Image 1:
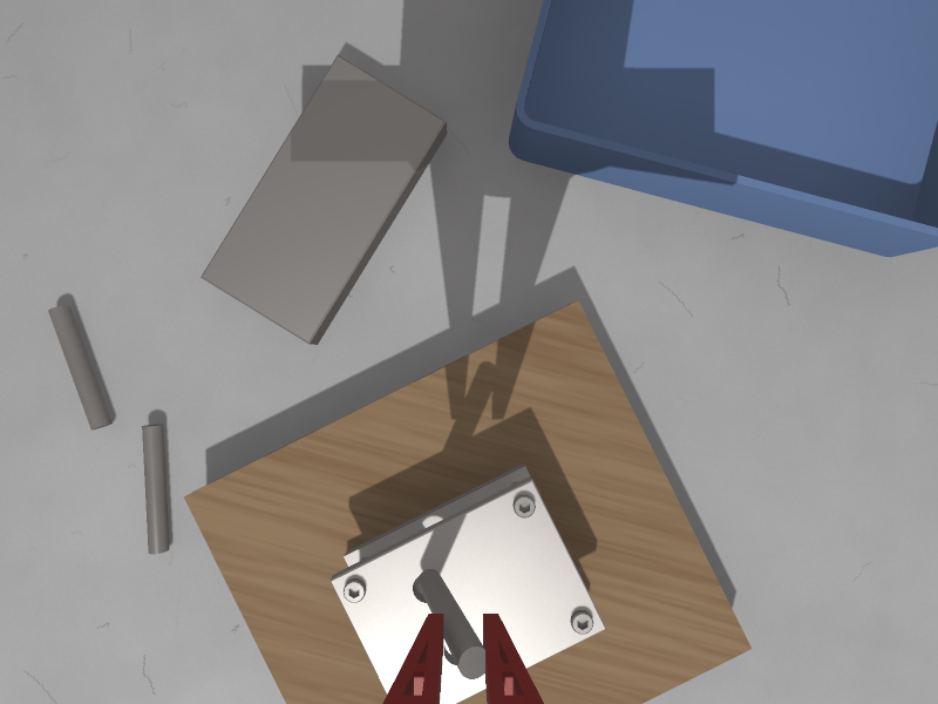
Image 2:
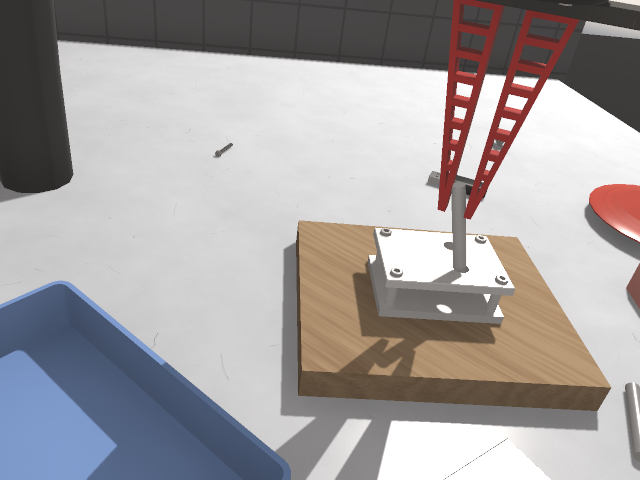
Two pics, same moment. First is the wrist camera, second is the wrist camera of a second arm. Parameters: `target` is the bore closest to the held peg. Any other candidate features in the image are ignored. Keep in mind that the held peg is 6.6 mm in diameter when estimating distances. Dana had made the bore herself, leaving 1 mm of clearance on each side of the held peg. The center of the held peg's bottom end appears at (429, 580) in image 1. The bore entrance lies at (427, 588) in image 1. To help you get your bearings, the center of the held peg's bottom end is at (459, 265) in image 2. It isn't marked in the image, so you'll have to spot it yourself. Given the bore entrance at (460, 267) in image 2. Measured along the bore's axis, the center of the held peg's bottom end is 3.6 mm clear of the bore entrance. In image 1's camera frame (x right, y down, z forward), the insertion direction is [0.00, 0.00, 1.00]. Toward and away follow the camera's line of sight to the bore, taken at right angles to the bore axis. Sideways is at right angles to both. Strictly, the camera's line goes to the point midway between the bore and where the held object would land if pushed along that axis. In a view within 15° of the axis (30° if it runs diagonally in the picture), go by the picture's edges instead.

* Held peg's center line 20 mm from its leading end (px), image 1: (446, 611)
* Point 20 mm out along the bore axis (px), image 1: (422, 621)
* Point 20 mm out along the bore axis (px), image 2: (471, 235)
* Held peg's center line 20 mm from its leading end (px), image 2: (459, 230)
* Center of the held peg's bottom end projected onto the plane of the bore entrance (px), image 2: (457, 271)
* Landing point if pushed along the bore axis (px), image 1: (430, 575)
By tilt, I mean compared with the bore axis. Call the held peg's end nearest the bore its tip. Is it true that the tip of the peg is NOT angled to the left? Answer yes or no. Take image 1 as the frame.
no
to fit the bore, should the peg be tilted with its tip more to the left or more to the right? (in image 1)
right
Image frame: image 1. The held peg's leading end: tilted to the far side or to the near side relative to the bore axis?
Far side
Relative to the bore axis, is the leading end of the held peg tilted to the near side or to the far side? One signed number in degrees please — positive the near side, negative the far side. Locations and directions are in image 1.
-3
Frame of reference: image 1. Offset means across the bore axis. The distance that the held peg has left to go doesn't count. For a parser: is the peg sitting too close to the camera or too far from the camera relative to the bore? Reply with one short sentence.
It is too close to the camera.
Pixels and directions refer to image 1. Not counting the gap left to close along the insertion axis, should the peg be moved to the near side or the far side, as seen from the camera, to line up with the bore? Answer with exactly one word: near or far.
far
